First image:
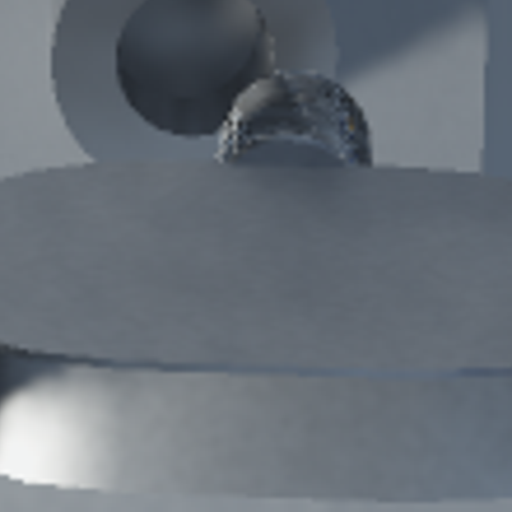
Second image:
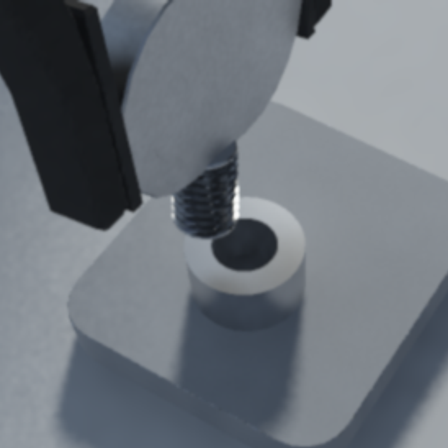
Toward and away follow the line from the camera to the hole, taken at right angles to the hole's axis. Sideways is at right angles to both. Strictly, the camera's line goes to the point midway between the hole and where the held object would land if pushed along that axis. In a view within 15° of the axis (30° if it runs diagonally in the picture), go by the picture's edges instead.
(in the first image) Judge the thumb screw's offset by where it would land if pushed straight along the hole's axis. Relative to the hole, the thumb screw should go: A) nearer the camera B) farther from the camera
A

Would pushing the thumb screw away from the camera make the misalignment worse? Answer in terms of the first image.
Yes

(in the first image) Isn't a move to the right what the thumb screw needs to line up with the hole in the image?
No

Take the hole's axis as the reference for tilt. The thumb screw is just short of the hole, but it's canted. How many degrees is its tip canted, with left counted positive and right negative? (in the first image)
-9°

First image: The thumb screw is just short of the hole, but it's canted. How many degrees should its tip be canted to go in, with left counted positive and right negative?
+9°

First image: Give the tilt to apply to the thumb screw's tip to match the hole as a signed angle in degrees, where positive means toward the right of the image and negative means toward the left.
-9°
